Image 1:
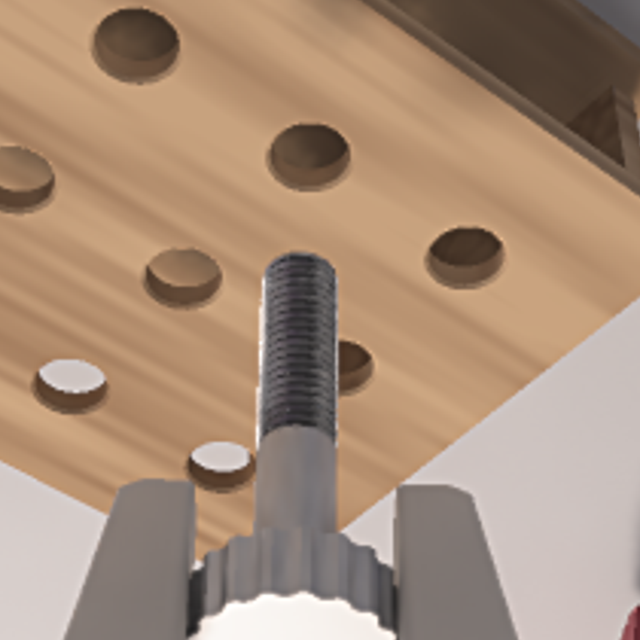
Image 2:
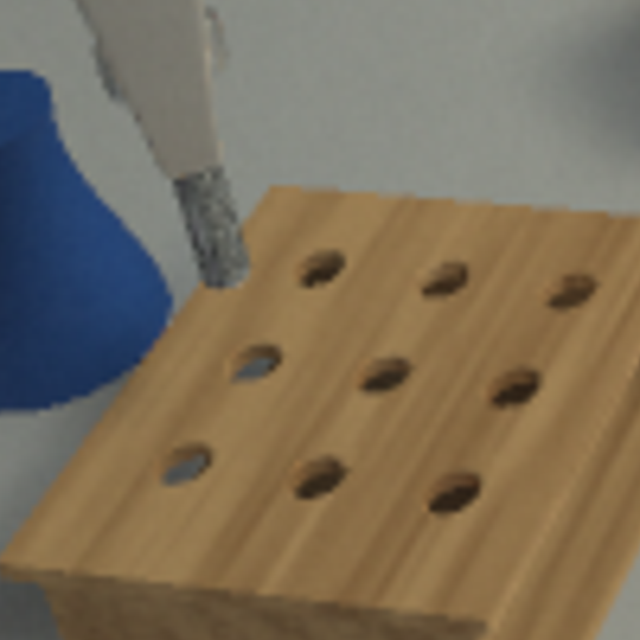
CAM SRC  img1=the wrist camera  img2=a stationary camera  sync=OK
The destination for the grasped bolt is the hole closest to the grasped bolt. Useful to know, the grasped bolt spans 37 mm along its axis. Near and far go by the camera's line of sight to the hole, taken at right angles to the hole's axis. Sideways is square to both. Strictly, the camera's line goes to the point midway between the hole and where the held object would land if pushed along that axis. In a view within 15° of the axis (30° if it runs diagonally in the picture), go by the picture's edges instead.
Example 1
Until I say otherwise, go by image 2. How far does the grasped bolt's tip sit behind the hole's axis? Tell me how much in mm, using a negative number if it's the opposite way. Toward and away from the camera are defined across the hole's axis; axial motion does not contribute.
-0.8

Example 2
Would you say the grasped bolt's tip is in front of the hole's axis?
Yes
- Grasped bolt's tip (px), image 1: (300, 277)
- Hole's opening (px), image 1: (310, 157)
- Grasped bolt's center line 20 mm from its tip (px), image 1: (296, 467)
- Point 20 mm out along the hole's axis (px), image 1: (310, 324)
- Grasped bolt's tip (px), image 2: (227, 275)
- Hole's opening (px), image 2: (253, 361)
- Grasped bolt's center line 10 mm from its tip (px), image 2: (208, 211)
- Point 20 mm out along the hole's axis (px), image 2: (215, 237)
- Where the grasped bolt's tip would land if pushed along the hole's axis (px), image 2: (254, 364)
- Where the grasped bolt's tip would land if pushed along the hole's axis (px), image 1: (300, 158)

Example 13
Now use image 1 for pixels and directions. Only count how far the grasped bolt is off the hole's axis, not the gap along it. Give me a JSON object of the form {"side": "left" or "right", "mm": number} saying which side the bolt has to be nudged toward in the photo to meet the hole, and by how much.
{"side": "right", "mm": 0.8}

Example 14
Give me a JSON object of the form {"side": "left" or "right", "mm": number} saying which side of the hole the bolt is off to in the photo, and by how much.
{"side": "left", "mm": 0.8}
